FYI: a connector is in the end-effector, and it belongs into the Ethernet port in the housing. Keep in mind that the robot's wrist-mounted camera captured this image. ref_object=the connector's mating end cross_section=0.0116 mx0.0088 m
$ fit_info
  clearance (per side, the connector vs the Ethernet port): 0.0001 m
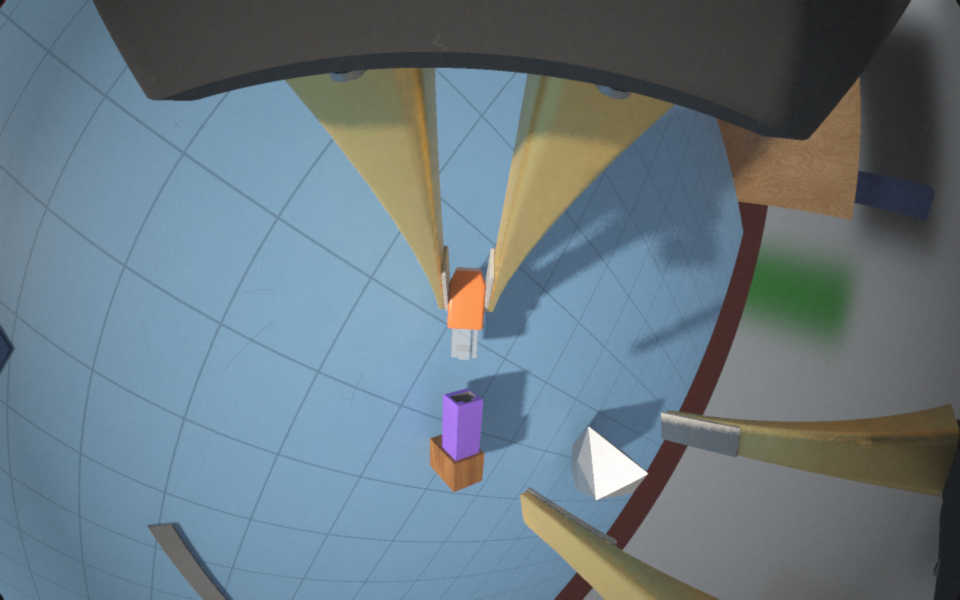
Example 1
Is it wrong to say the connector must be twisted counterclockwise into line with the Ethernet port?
No
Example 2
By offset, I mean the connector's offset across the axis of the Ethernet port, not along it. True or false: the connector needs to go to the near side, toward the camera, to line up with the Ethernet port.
False
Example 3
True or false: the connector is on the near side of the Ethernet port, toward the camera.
True
